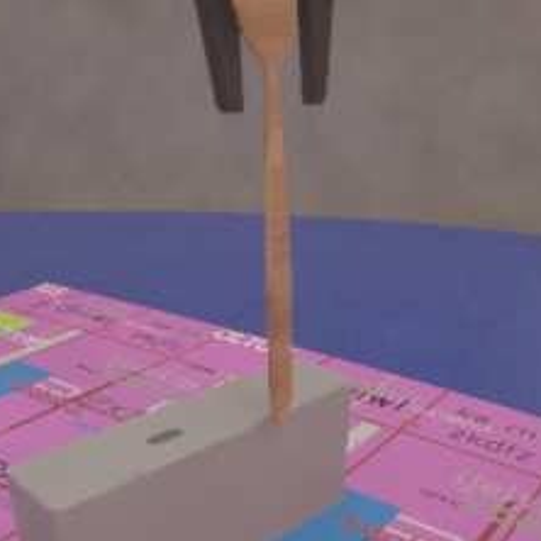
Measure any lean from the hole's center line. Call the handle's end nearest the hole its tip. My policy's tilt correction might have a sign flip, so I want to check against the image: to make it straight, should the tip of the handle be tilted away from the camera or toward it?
The tip should be tilted toward the camera.

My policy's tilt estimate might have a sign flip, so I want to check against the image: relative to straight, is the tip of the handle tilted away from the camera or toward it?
The tip is tilted away from the camera.

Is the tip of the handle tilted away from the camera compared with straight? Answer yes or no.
yes

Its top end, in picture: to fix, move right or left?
right

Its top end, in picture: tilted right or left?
left

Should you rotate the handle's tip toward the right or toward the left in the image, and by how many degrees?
Toward the left, 2°

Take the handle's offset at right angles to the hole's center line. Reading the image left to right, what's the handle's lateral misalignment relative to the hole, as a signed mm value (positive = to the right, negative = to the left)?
+27 mm

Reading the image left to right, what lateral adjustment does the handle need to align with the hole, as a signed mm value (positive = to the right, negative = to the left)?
-27 mm

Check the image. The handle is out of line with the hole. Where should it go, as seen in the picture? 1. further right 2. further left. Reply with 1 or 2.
2

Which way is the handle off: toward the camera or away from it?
Away from the camera, 6 mm.
